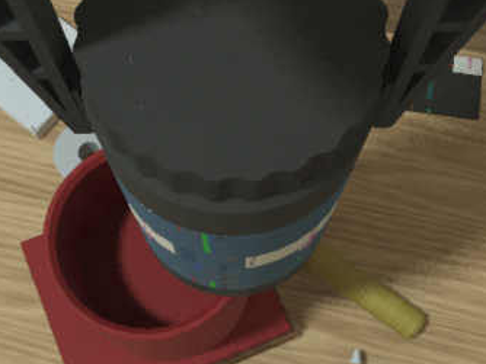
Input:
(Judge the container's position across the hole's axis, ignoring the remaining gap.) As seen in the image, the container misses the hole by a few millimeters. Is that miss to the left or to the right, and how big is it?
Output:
To the right, 30.1 mm

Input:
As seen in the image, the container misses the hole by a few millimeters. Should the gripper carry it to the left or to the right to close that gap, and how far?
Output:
To the left, 30.1 mm

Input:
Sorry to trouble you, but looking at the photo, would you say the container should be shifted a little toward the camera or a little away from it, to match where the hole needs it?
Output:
toward
